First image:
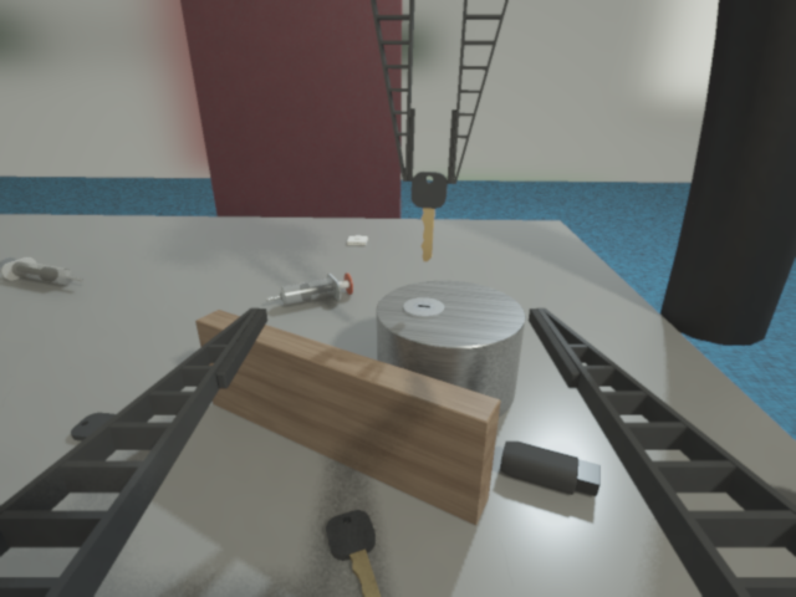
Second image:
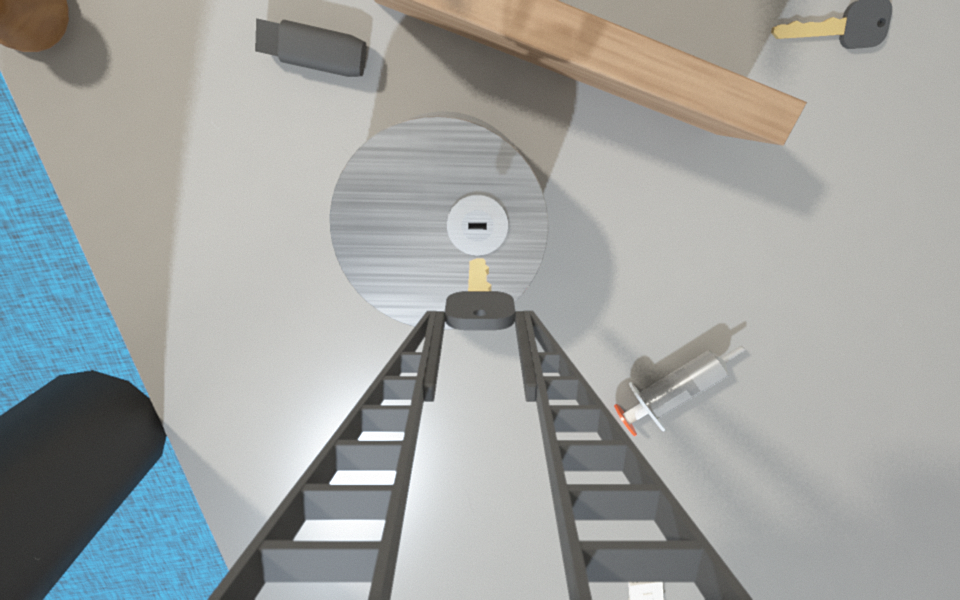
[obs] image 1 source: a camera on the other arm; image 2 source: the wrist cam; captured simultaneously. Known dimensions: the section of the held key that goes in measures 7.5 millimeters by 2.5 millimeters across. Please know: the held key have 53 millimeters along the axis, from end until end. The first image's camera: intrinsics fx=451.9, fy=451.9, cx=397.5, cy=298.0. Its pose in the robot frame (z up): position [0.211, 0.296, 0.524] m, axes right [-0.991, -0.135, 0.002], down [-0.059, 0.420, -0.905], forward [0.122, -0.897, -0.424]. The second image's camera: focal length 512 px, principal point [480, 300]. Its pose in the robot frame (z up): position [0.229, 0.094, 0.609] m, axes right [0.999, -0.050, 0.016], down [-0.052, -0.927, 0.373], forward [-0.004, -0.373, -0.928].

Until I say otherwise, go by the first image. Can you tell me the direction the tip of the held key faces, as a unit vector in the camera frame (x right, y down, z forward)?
[-0.02, 0.92, 0.40]

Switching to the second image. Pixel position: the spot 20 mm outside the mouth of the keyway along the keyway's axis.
[478, 238]

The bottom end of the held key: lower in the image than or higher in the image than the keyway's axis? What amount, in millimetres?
lower, 6.8 mm

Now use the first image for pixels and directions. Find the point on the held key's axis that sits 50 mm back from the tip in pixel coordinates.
[429, 177]

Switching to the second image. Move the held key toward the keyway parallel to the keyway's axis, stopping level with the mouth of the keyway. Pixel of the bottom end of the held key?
[478, 241]

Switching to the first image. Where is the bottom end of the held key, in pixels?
[425, 261]

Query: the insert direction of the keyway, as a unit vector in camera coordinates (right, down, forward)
[0.00, 0.91, 0.42]

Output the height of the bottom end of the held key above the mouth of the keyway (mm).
27.6 mm

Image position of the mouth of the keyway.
[423, 306]

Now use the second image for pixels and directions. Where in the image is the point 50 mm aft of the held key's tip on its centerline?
[479, 319]

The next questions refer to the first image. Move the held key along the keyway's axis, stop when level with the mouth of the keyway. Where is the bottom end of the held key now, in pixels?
[424, 301]

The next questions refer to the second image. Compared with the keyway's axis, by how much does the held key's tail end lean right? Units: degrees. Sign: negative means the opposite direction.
-1

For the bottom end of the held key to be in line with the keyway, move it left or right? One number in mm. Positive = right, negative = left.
-0.6

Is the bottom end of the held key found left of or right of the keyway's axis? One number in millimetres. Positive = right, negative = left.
0.6

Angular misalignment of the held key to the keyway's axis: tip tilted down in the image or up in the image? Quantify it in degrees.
up, 2°

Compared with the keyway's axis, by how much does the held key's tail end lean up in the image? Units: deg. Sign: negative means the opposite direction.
-2

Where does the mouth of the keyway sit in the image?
[477, 226]

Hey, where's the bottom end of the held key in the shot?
[479, 261]

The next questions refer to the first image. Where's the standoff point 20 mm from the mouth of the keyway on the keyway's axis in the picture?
[424, 276]

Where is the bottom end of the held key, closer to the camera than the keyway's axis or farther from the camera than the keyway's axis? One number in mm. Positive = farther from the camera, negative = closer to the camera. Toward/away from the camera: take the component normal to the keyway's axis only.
6.8

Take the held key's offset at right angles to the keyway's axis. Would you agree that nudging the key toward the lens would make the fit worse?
No

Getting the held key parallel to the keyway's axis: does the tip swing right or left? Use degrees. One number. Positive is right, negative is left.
1
